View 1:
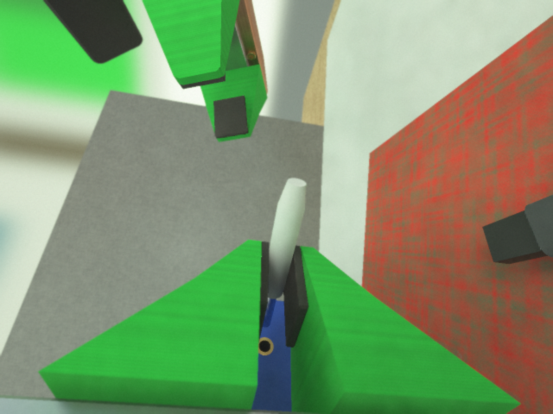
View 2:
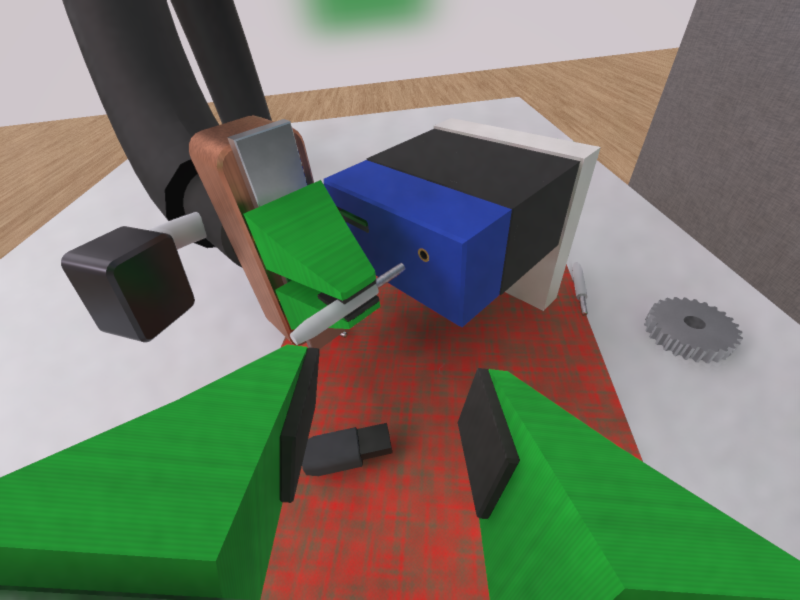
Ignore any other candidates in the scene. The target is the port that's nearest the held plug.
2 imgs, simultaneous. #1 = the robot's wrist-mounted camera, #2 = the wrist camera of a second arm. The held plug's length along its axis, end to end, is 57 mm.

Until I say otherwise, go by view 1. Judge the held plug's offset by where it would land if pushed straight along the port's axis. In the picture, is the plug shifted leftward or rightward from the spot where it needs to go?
It's shifted leftward.
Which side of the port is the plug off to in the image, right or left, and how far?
Left, 1.9 mm
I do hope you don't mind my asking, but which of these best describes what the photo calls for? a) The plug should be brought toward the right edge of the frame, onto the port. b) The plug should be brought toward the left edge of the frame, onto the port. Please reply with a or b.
a
